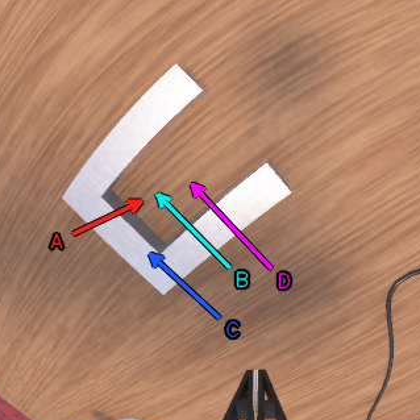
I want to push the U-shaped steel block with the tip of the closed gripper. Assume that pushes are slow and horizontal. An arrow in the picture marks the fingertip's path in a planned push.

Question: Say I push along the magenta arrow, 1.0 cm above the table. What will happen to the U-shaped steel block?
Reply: It slides, and turns counterclockwise by about 20° (seen from above).
